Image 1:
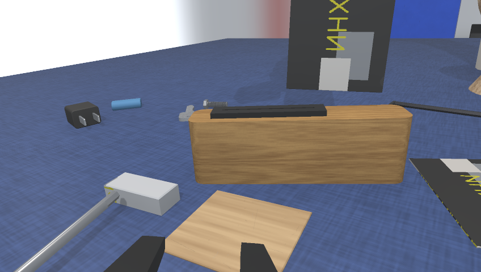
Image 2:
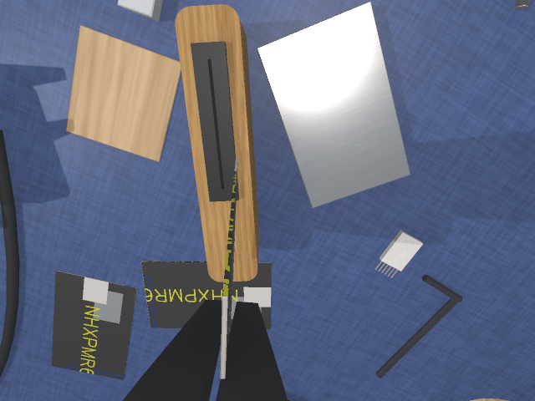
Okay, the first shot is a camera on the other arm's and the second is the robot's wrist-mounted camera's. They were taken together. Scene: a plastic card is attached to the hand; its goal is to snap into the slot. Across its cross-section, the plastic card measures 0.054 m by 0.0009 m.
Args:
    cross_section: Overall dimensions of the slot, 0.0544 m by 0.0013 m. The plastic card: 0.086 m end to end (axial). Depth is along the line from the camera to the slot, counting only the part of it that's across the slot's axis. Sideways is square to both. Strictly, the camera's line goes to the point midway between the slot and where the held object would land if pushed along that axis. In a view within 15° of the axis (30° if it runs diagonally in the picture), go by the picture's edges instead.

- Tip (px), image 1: (332, 90)
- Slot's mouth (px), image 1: (267, 108)
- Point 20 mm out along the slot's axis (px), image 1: (266, 74)
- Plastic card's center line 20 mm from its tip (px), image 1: (336, 55)
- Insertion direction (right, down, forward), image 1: [0.05, 0.93, 0.37]
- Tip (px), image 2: (234, 217)
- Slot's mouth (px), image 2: (216, 128)
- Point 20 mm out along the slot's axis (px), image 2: (207, 134)
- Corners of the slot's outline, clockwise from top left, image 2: (207, 61), (211, 61), (224, 186), (221, 186)
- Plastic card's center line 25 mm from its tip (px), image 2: (232, 246)
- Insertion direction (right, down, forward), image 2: [0.00, -0.33, 0.94]
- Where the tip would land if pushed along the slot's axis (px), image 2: (236, 210)
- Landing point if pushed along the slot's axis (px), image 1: (332, 104)

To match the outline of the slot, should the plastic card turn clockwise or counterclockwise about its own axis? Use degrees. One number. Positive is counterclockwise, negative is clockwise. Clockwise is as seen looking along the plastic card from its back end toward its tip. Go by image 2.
7

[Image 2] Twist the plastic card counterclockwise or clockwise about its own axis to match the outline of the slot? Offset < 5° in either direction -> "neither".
Counterclockwise

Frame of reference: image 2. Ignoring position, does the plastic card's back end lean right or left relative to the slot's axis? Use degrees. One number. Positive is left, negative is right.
-5

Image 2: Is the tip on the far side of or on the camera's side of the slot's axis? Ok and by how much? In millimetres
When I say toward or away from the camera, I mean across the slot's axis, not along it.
29.6 mm to the far side

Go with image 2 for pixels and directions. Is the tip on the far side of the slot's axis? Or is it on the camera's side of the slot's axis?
Far side

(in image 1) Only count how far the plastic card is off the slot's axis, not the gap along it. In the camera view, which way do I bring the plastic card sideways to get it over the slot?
To the left

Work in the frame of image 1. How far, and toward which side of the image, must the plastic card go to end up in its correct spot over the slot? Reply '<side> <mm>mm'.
left 37.5mm
